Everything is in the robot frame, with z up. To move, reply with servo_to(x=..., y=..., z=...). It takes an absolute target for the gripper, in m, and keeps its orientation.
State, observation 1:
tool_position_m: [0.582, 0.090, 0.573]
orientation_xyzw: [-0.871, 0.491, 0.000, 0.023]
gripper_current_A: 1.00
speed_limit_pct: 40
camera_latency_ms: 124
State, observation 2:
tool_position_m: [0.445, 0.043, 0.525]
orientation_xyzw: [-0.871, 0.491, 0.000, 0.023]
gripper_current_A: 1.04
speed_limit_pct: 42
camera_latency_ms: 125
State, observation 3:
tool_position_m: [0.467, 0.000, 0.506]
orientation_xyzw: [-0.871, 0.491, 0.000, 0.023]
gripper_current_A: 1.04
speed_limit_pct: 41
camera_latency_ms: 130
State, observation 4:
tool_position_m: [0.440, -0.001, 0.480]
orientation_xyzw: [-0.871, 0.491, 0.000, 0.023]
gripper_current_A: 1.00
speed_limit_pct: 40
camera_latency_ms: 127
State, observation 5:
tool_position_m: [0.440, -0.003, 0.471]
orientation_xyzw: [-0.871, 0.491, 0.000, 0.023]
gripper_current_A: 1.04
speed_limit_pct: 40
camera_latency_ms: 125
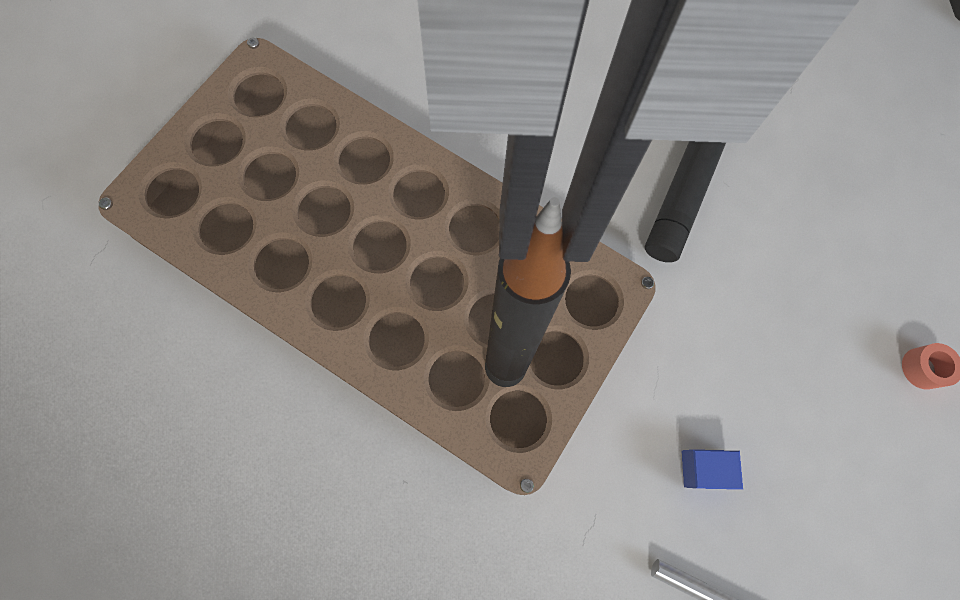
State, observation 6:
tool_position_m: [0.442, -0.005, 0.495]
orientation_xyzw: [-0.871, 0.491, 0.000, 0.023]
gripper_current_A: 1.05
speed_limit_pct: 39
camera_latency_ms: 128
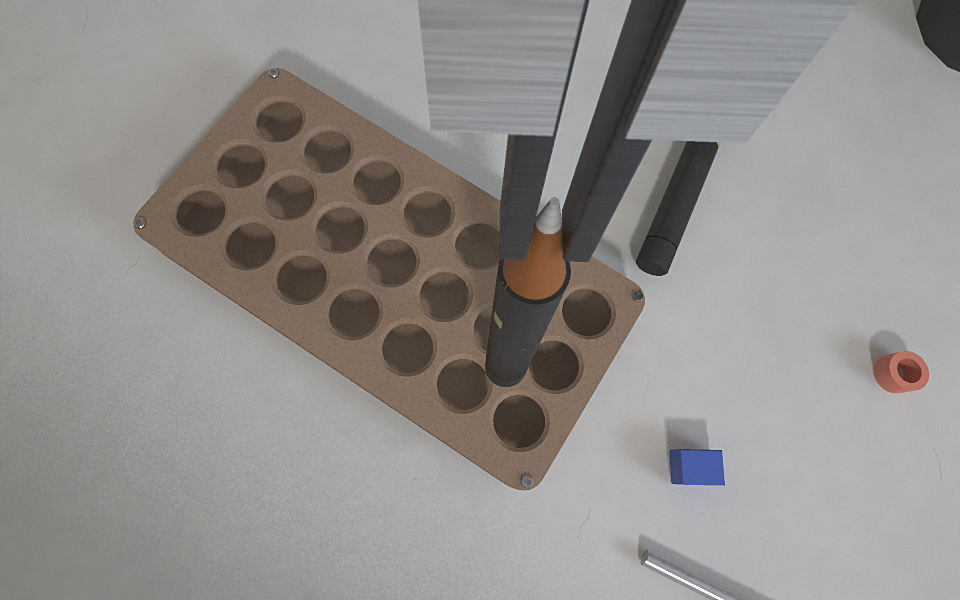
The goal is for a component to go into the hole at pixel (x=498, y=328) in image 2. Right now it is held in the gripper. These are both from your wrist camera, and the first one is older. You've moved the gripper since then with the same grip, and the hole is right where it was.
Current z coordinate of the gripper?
0.495 m
